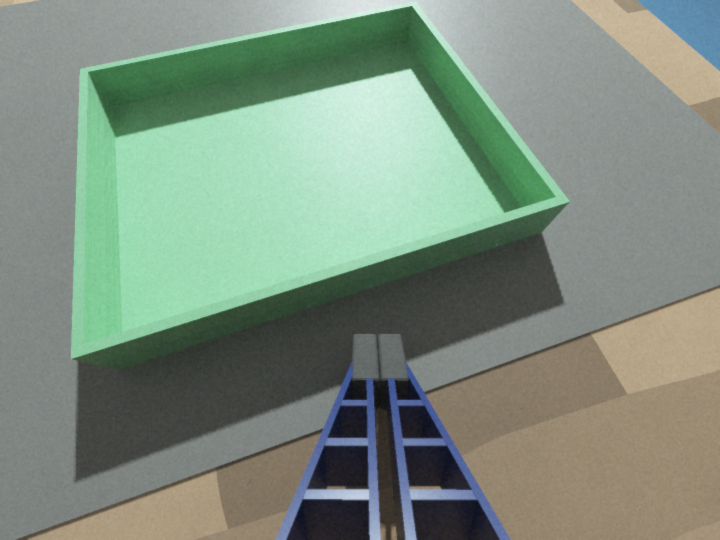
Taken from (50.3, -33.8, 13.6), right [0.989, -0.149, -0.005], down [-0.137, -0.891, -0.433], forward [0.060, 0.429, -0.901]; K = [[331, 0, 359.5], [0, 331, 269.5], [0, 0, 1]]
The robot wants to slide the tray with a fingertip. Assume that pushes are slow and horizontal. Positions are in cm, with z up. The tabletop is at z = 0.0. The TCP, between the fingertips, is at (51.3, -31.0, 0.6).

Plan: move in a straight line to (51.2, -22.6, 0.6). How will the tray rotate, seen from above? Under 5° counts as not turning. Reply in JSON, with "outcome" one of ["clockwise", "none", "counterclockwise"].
{"outcome": "counterclockwise"}

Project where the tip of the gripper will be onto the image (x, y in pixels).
(346, 181)

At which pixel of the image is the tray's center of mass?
(300, 154)

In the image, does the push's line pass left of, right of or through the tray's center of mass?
Right of it

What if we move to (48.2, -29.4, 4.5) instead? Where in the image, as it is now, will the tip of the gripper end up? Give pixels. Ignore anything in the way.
(271, 281)
